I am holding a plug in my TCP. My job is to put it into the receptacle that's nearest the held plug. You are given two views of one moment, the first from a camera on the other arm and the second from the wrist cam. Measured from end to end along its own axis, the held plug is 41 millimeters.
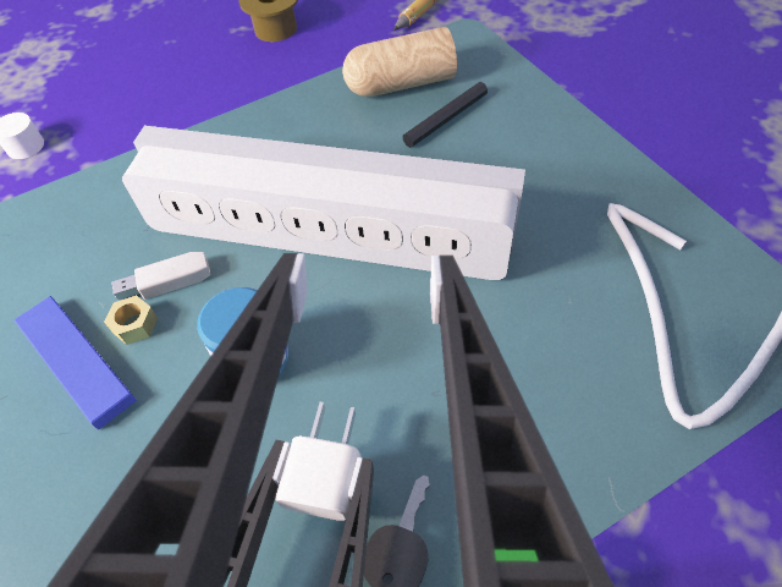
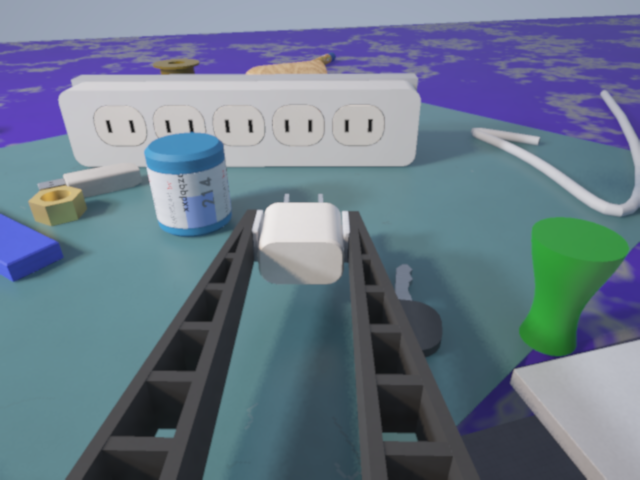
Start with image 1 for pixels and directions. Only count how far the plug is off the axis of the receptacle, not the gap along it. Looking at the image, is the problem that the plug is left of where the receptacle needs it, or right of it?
It's right of it.
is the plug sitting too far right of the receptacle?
yes
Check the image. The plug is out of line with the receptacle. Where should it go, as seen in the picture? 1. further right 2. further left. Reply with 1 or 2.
2
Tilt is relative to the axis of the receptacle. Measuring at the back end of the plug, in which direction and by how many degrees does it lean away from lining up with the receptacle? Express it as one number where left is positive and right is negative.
-2°
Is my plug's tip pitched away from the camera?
No.
